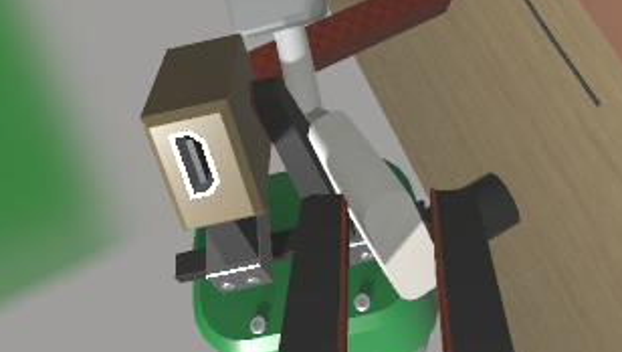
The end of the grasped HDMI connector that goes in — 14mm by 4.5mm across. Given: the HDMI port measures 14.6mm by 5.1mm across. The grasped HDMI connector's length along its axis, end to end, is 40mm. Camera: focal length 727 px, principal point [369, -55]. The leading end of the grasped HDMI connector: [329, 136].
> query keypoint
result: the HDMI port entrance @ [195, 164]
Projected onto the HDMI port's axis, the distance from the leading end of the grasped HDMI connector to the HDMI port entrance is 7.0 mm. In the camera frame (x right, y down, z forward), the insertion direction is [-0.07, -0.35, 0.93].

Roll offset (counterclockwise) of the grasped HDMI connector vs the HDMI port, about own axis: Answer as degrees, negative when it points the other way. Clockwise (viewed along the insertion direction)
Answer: 10
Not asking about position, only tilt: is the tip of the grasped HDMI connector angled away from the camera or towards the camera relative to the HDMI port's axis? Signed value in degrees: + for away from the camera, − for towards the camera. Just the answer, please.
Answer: 13
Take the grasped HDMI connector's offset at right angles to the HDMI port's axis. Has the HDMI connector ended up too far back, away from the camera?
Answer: No
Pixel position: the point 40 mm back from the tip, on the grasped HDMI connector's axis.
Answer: [404, 246]
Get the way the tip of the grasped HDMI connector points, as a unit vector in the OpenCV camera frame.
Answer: [-0.33, -0.16, 0.93]
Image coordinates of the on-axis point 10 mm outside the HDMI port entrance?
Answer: [188, 196]
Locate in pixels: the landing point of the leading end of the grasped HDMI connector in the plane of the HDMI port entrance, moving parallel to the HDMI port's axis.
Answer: [328, 116]
